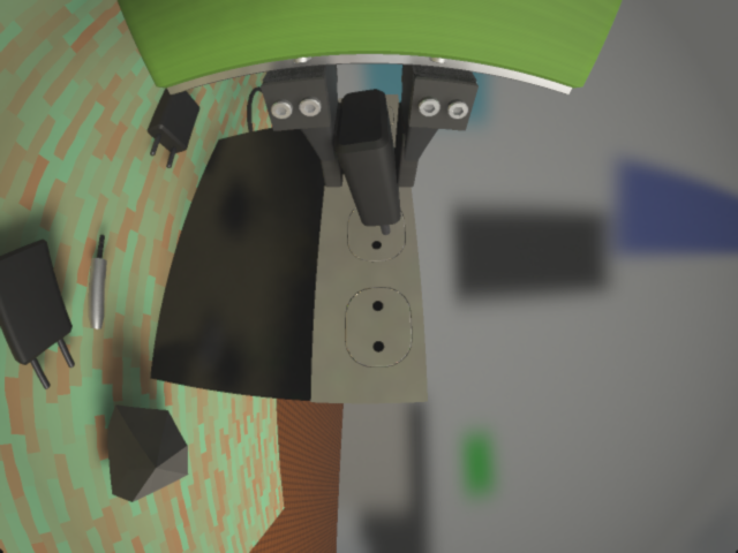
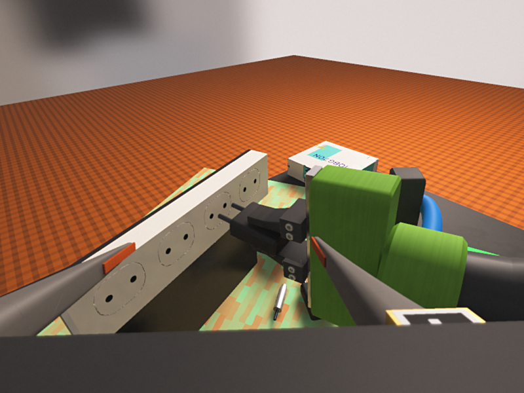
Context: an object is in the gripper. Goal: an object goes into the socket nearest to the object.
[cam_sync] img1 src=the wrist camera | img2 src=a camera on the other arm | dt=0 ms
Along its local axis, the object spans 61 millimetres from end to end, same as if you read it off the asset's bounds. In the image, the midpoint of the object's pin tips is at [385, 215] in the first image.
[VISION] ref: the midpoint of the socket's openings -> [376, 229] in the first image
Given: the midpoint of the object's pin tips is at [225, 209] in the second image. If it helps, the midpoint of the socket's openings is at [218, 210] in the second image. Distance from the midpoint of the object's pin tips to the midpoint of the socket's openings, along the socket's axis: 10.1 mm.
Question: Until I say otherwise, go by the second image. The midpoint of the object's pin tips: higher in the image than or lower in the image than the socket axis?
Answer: Higher
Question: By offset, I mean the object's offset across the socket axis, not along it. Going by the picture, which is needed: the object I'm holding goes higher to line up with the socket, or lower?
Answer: lower
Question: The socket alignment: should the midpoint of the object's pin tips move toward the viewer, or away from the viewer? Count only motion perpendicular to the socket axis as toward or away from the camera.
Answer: Away
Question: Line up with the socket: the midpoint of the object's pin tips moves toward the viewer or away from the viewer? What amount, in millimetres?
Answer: 5 mm away
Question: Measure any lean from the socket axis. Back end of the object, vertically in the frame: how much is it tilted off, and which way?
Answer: 4.1°, down
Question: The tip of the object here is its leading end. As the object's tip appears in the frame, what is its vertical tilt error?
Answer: Tip tilted up
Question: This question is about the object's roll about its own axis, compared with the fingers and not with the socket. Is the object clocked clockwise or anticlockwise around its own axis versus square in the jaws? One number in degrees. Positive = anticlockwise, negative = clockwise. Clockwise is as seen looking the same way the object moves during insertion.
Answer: 0.0
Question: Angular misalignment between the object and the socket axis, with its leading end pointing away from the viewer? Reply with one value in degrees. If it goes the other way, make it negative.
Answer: -3.7
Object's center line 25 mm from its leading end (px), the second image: [249, 220]
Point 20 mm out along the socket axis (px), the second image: [236, 217]
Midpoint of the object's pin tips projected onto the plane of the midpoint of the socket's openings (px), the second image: [216, 206]
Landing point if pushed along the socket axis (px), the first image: [386, 226]
